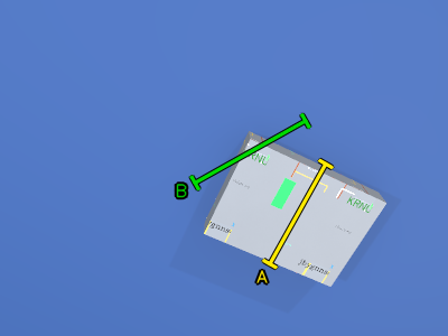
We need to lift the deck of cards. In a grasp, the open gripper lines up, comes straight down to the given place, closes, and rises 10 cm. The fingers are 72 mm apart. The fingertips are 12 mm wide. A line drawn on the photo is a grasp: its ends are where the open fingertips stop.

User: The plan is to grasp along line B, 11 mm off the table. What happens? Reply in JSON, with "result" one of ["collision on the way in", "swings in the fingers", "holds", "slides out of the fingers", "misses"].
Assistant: {"result": "slides out of the fingers"}
